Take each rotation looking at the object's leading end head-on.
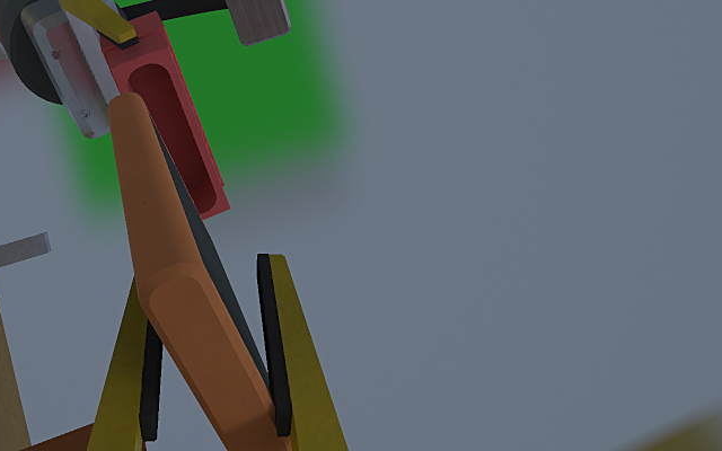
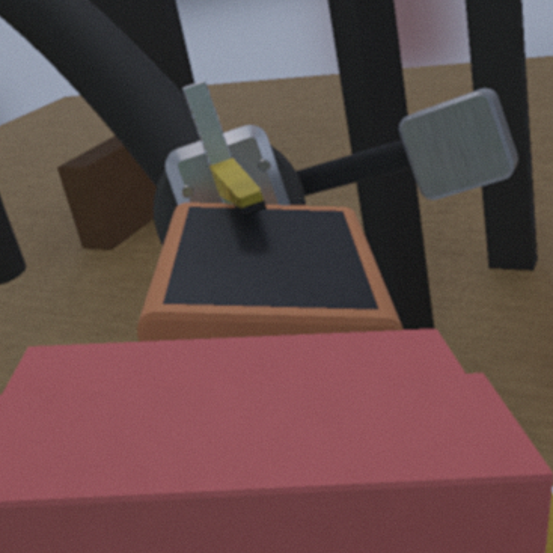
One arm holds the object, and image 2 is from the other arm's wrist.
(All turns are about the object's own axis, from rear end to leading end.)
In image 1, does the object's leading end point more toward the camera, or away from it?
away

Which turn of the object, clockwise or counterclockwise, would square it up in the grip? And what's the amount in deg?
21 deg counterclockwise
